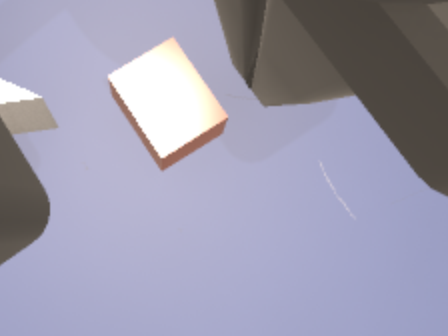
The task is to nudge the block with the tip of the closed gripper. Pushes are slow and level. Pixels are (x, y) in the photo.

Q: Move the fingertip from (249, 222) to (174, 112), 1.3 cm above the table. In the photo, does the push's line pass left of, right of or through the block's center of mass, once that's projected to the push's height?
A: Through it

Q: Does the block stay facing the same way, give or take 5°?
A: Yes
